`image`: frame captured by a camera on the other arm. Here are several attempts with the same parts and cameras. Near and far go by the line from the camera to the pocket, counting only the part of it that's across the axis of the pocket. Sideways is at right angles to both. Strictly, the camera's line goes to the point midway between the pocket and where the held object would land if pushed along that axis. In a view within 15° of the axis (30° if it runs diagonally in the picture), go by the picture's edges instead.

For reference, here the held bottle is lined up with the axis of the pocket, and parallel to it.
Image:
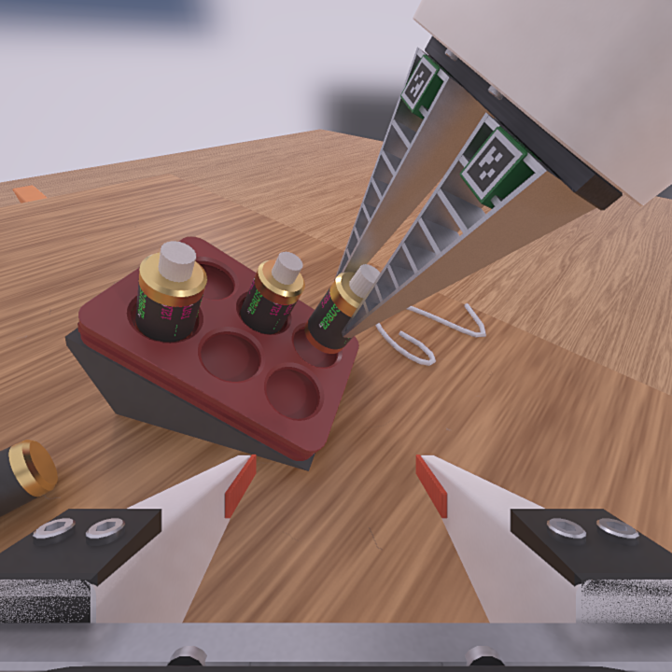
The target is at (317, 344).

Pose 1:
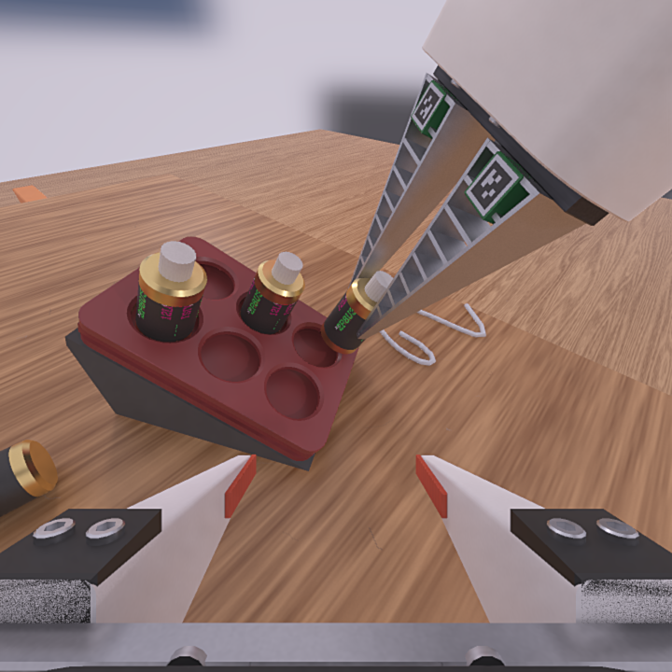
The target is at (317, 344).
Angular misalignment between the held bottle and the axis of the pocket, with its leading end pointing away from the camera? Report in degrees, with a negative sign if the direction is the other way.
0
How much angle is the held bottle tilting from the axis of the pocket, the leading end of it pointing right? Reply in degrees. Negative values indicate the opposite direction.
0
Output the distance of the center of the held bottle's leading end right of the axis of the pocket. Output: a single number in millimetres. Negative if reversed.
+8.4
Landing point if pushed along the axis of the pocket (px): (335, 341)
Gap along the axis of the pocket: 4.4 mm

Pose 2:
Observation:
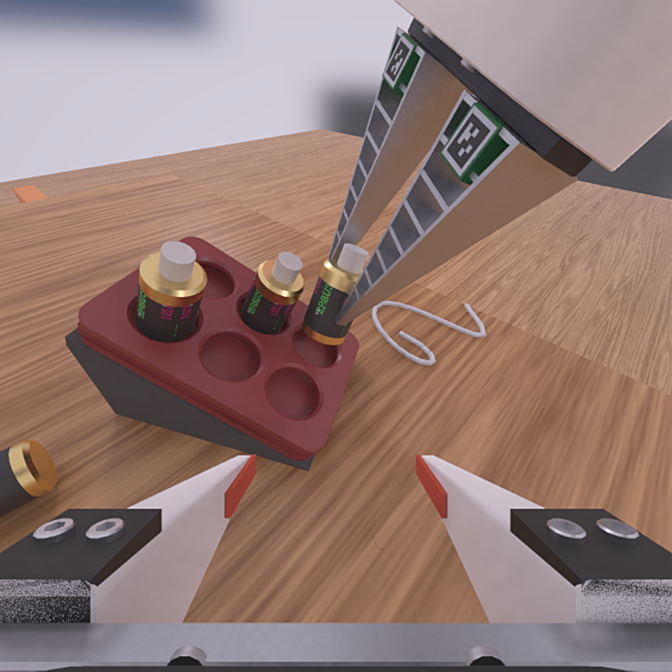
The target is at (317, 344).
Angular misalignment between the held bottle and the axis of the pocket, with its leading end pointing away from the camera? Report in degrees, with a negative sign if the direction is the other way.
-14
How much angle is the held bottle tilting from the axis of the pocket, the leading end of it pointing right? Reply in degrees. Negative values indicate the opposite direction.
+13
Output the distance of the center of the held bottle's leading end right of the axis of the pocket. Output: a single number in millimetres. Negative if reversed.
-1.9
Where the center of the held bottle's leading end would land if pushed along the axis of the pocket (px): (314, 344)
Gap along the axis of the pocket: 12.5 mm

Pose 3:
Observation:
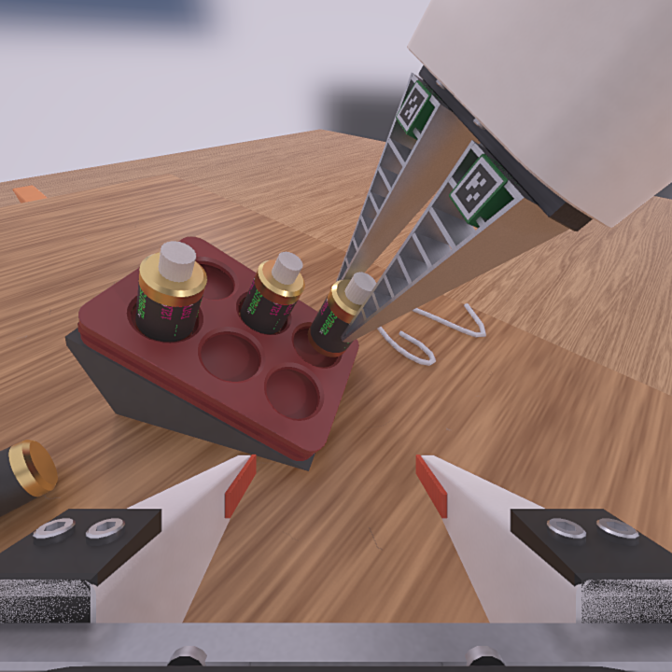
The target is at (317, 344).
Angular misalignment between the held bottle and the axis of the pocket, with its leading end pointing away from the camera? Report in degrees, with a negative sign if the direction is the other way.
+3
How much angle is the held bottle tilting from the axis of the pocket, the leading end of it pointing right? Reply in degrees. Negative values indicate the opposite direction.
+4
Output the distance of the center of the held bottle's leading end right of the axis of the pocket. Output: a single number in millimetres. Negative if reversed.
+3.4
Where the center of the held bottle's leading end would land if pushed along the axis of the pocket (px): (326, 341)
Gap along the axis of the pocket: 1.3 mm
